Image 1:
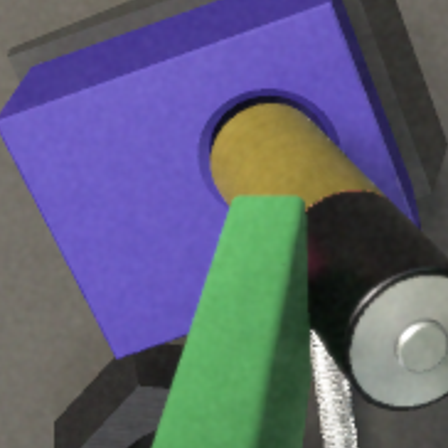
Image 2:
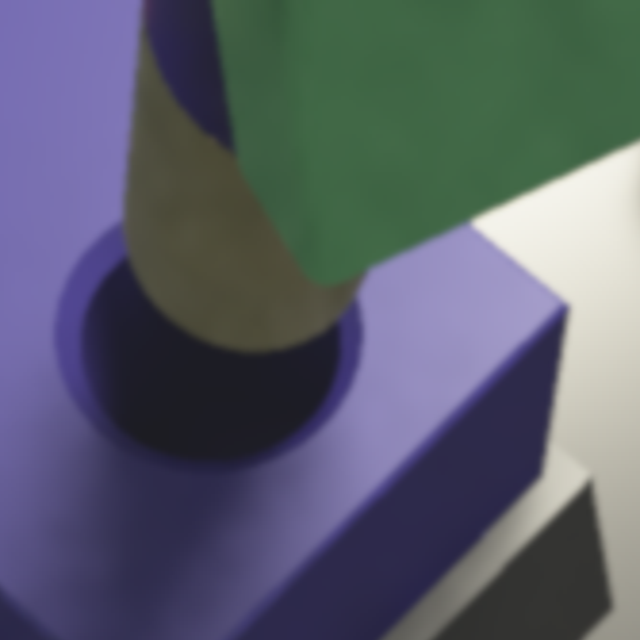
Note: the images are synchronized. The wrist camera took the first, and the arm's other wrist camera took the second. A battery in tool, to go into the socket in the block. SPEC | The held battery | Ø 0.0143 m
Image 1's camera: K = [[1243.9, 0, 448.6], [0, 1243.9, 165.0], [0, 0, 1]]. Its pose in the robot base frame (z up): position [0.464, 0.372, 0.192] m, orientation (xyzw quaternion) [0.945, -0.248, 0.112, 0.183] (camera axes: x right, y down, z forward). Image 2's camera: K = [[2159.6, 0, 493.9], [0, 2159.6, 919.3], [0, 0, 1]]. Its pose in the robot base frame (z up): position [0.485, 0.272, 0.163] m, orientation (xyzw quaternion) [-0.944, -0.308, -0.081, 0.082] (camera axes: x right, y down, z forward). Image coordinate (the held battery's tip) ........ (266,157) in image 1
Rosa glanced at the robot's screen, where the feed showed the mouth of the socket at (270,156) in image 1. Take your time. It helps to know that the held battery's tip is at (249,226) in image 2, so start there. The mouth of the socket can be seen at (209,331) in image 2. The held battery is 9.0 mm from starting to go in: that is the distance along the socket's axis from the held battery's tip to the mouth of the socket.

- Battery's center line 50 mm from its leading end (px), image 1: (418,342)
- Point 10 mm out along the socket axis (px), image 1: (267,185)
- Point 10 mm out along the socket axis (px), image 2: (195,240)
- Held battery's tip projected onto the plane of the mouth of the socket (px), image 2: (258,308)
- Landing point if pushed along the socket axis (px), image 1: (268,132)
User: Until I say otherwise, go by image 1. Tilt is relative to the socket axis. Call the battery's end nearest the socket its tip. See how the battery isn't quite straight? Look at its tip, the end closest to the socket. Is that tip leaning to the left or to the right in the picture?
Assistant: Left
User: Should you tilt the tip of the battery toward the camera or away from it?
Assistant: toward
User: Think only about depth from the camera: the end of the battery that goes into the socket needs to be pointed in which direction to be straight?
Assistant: Toward the camera
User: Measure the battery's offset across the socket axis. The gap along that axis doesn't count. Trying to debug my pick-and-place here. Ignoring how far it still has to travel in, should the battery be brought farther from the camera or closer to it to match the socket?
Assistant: Farther
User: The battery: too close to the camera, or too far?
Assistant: Too close
